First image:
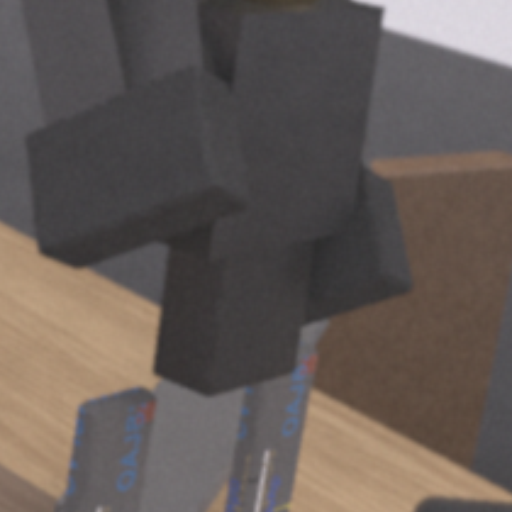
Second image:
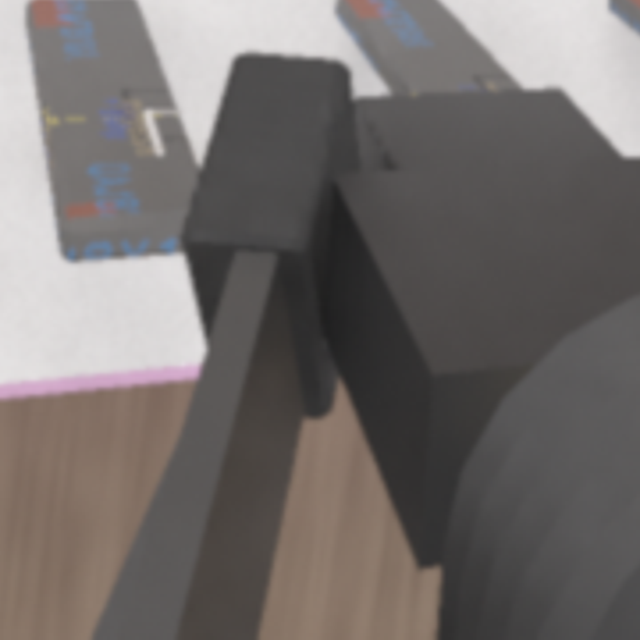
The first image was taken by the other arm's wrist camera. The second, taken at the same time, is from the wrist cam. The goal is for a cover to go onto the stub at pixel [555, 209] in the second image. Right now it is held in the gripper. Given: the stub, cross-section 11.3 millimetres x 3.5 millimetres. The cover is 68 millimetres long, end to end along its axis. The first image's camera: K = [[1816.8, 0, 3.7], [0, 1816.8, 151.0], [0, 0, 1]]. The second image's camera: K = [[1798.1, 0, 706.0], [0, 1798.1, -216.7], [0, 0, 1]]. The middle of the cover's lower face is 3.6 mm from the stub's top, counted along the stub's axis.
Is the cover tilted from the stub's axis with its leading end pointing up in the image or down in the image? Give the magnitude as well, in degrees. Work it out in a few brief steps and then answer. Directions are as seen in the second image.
Leading end at x=456, y=145
30 mm back along its center line: x=581, y=324
If it were straight, that would be at x=583, y=311
The difference has a component of 12.4 px down in the image
At about 15.17 px/mm, that's 12.4 / 15.17 = 0.8 mm
Its rear end leans asin(0.8 / 30) = 2° that way, so its leading end points up in the image
Answer: up, 2 degrees

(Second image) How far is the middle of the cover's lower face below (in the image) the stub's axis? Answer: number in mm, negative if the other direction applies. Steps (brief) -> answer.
Leading end at x=456, y=145, stub at x=555, y=209
Gap along the axis ≈ 3.6 mm
Pushed straight on, it lands at x=444, y=129
Its miss has a component of 96.6 px up in the image
Scale that way ≈ 11.88 px/mm
Offset = 96.6 / 11.88 = 8.1 mm
Answer: -8.1

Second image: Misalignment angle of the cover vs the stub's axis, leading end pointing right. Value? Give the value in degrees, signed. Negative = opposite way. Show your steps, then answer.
Leading end at x=456, y=145
30 mm back along its center line: x=581, y=324
If it were straight, that would be at x=583, y=311
The difference has a component of 2.4 px left
At about 15.68 px/mm, that's 2.4 / 15.68 = 0.2 mm
Its rear end leans asin(0.2 / 30) = 0° that way
Answer: 0
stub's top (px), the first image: x=119, y=395
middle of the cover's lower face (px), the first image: x=224, y=373
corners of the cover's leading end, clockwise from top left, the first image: x=149, y=374, x=238, y=350, x=297, y=373, x=208, y=399
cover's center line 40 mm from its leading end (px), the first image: x=272, y=37
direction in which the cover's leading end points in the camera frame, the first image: [-0.11, 0.97, 0.23]
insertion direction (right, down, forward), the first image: [-0.12, 0.96, 0.25]
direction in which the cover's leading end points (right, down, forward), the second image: [-0.38, -0.19, 0.91]
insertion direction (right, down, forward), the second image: [-0.39, -0.16, 0.91]
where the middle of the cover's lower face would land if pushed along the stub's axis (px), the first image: x=219, y=402
